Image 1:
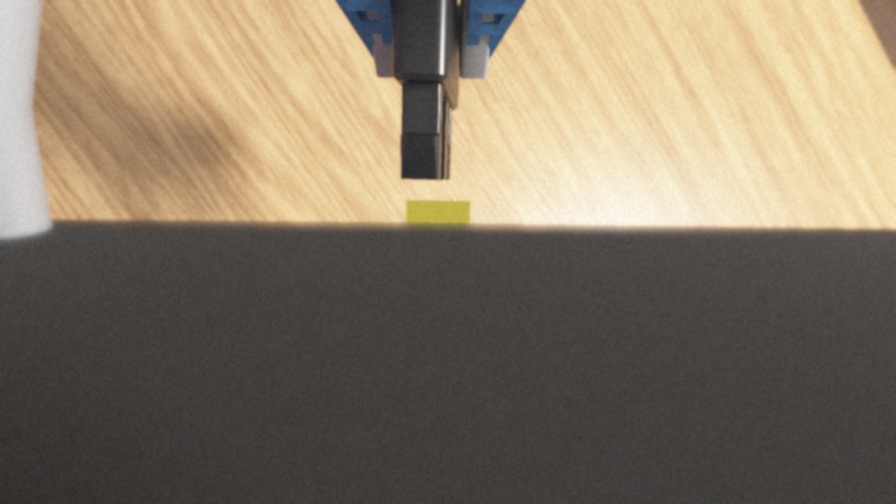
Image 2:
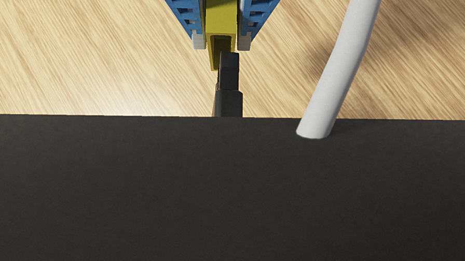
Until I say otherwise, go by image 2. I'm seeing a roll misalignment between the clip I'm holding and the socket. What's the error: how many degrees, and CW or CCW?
6° CW
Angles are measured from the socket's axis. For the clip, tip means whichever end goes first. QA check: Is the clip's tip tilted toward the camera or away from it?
The tip is tilted 9° away from the camera.
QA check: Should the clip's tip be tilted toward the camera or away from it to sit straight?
The tip should be tilted 9° toward the camera.
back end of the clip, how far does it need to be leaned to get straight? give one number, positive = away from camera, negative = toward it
+9°
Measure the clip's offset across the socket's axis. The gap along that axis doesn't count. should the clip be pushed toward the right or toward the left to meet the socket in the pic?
toward the left
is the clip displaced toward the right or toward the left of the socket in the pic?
toward the right
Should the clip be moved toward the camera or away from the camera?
toward the camera
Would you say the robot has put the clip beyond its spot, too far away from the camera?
Yes
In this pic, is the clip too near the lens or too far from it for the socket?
Too far
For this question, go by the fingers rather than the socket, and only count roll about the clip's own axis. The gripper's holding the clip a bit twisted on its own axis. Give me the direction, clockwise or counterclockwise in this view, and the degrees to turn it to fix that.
Counterclockwise, 6°
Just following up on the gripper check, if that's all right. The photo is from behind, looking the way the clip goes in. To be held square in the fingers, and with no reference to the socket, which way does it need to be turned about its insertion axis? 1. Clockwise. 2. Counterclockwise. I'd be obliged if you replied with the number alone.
2
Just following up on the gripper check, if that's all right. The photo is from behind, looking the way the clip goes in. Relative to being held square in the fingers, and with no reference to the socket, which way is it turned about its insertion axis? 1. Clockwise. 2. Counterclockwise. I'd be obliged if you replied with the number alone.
1
